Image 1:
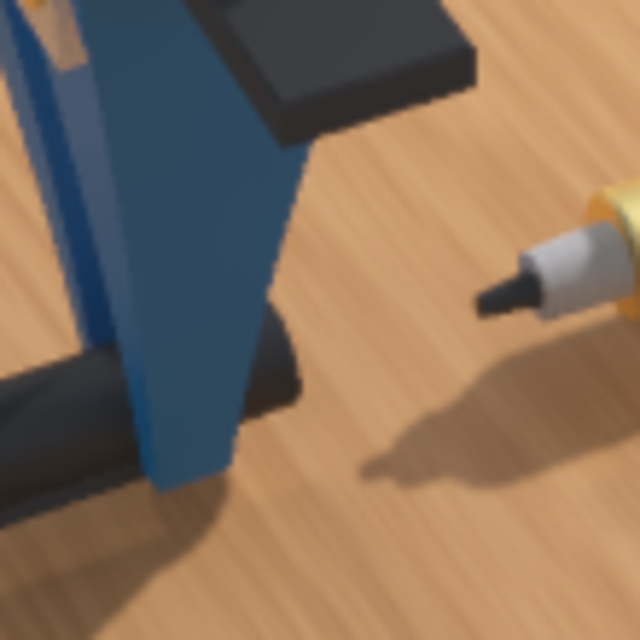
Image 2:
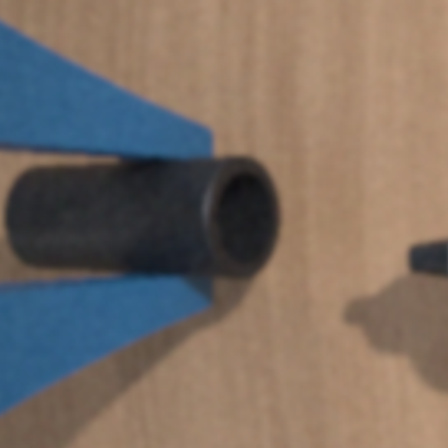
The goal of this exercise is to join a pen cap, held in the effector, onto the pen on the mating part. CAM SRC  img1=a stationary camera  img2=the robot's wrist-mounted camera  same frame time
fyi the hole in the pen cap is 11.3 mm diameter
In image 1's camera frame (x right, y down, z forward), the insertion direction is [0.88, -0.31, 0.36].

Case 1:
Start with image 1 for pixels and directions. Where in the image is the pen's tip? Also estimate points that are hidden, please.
(478, 307)

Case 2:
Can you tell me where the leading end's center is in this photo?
(278, 348)

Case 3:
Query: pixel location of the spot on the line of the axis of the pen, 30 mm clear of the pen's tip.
(266, 383)

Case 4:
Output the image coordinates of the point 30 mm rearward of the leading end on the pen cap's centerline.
(56, 424)

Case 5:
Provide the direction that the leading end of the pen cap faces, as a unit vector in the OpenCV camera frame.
[0.89, -0.30, 0.35]

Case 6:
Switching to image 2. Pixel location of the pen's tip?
(413, 258)

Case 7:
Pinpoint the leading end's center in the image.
(245, 217)

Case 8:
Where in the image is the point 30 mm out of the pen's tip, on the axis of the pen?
(225, 257)

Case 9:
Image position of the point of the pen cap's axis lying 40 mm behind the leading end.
(63, 217)

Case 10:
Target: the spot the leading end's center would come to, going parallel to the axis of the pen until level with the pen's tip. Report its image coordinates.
(412, 214)

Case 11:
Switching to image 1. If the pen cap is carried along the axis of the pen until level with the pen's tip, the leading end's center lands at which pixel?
(461, 282)

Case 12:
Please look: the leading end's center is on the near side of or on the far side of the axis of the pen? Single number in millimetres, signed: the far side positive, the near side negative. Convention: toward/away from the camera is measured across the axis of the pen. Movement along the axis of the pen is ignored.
+3

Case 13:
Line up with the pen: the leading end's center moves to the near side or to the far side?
Near side

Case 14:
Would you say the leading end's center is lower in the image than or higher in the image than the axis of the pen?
Higher

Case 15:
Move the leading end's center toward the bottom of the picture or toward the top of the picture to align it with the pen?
Down

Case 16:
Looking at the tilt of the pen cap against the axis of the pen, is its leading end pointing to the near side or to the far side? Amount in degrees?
Near side, 0.5°
